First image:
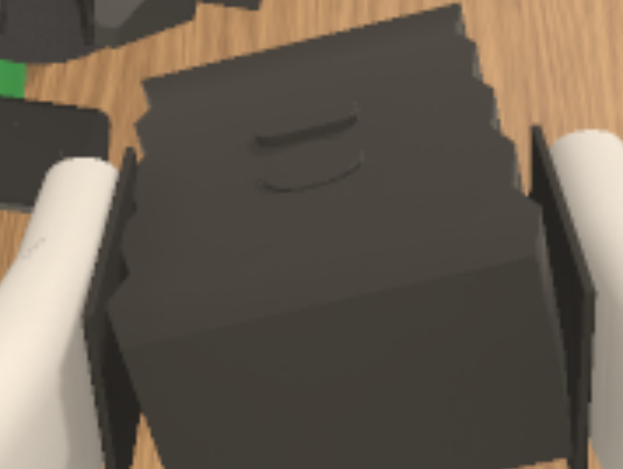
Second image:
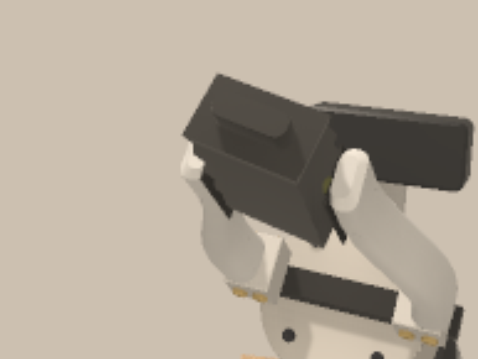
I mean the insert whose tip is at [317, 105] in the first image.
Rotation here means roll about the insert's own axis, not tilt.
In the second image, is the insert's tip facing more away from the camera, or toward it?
toward
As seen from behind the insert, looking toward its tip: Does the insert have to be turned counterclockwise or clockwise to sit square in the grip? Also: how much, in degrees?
clockwise, 10 degrees
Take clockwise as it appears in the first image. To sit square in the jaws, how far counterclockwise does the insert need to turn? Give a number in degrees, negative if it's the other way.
-10
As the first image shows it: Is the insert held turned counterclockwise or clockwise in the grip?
counterclockwise
